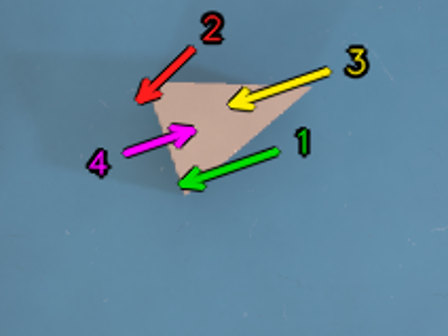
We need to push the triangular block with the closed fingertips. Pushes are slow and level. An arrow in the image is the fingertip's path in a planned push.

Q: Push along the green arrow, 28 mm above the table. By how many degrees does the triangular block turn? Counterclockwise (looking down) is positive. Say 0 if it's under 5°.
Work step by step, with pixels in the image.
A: The push goes from [275, 151] to [183, 184].
In the image, it goes mostly left.
The center of mass is at [213, 124].
The push's line passes below the center of mass.
Pushing left, below the center of mass, turns it clockwise.
Answer: -14
